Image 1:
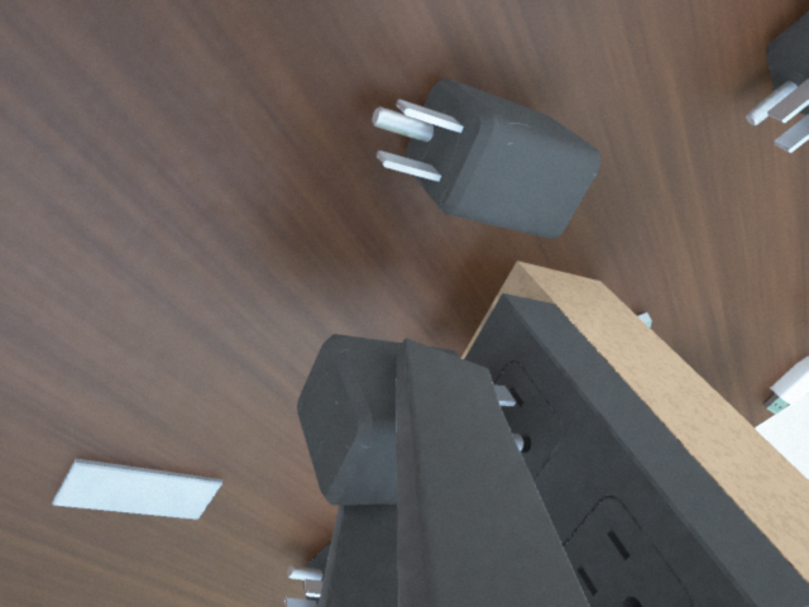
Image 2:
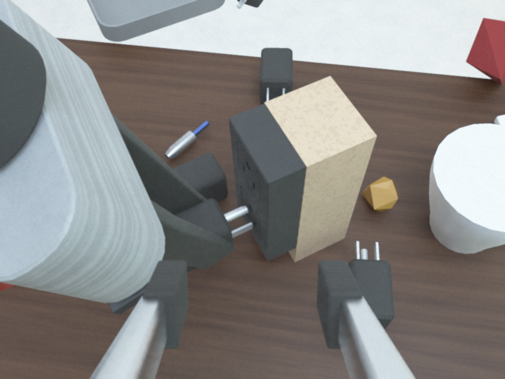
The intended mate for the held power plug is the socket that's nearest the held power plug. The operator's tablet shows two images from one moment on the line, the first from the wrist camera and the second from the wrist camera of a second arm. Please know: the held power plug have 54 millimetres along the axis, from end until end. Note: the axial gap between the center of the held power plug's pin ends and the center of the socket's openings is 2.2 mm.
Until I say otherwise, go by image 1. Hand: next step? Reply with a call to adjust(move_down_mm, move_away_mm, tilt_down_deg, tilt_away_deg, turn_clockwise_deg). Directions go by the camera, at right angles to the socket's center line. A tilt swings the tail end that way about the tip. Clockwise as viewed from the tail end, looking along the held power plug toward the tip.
adjust(0.0, 0.0, 0, 0, 0)
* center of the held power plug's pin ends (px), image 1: [507, 426]
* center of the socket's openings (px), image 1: [514, 427]
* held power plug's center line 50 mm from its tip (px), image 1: [338, 416]
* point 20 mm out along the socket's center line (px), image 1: [454, 423]
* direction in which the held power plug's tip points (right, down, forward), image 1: [0.85, 0.15, 0.50]
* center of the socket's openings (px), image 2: [250, 211]
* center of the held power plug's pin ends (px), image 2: [247, 213]
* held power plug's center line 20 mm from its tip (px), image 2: [218, 226]
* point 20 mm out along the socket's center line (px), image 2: [221, 225]
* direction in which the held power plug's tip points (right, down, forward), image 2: [0.89, -0.40, 0.21]
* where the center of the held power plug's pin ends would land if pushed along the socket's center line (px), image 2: [250, 211]
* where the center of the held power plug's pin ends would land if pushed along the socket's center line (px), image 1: [514, 427]

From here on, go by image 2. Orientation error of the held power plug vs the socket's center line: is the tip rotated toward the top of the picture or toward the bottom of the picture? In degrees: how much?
up, 0.4°
